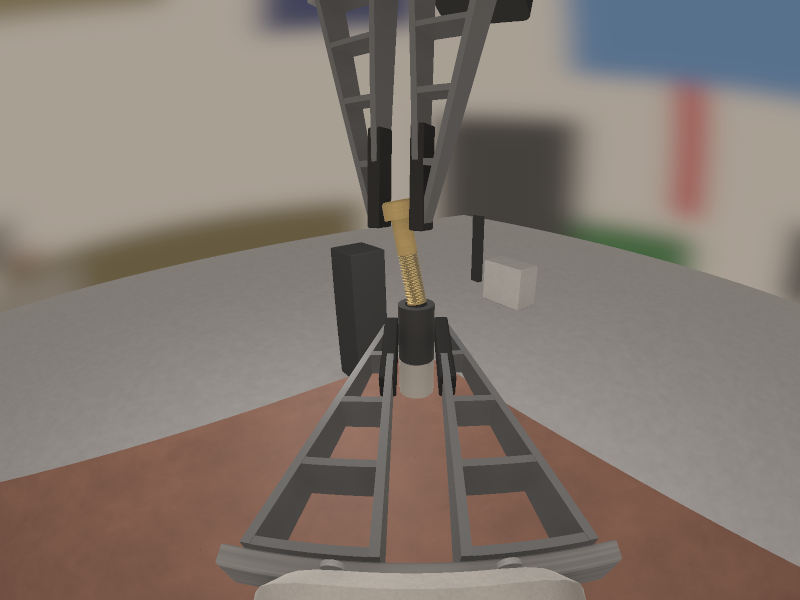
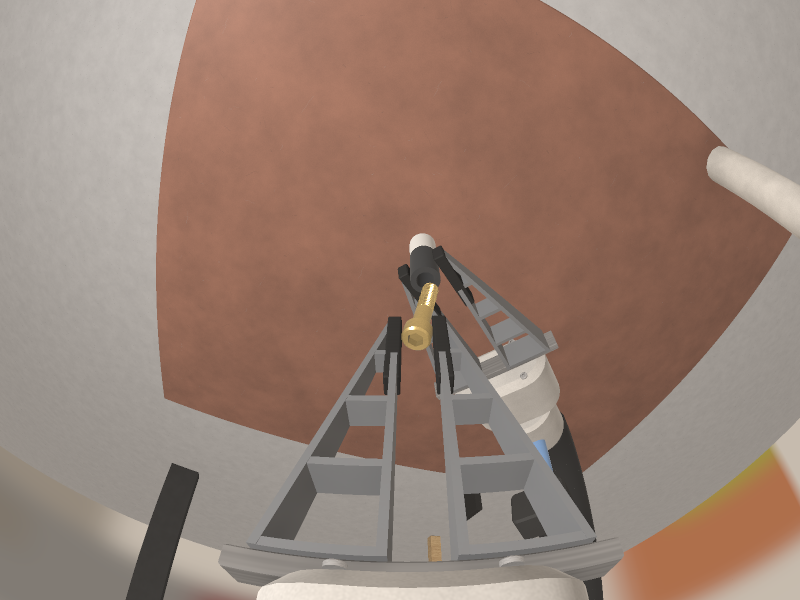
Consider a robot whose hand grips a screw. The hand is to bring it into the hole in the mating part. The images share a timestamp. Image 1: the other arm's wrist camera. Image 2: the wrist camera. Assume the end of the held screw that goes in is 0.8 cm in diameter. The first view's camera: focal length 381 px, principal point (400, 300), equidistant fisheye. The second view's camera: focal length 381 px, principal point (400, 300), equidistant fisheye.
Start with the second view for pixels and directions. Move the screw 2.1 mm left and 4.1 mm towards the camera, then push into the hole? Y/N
No. Tilt the screw's tail end 12° right, pivoting on its tip. Then make that move, and push it straight in.
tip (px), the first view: (416, 302)
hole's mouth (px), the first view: (416, 303)
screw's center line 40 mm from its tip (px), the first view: (397, 201)
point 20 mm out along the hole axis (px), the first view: (415, 255)
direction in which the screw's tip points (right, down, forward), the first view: [0.19, 0.96, 0.22]
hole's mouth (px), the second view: (425, 280)
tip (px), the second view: (430, 289)
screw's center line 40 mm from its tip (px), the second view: (415, 339)
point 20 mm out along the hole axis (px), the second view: (427, 303)
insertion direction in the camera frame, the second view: [0.01, -0.55, 0.84]
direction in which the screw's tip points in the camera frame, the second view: [0.22, -0.53, 0.82]
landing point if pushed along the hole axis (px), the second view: (430, 287)
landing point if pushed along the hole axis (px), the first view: (416, 307)
